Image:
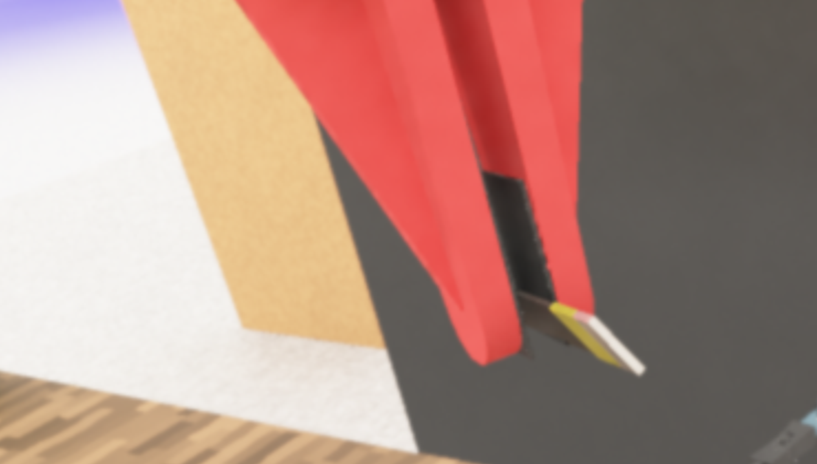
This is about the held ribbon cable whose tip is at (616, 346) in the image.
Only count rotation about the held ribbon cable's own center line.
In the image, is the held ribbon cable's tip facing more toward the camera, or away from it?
Toward
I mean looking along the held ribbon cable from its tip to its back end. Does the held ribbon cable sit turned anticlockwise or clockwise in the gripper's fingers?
Anticlockwise
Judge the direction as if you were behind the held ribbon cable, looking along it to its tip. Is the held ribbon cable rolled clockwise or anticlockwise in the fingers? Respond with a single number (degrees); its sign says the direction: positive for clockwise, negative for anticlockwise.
29
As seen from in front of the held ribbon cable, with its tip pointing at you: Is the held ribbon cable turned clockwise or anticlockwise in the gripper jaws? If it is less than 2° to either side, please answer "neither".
Anticlockwise
